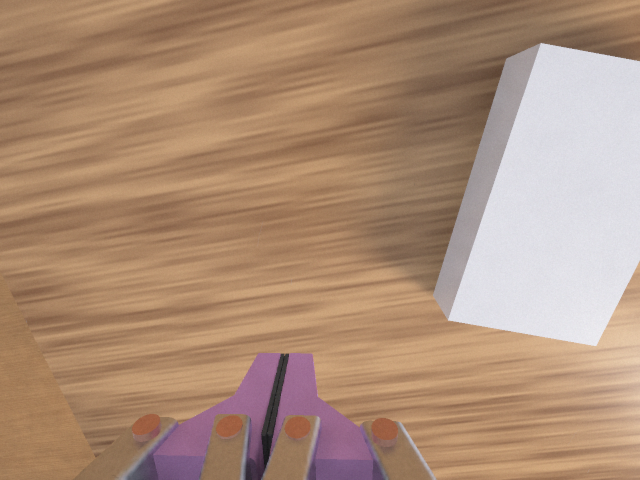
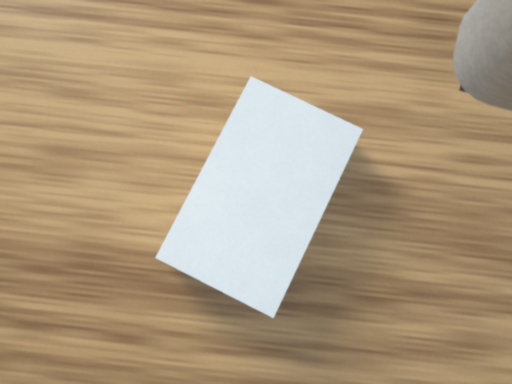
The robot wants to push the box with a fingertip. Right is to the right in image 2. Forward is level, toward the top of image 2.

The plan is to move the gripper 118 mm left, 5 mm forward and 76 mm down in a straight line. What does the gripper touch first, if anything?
The box
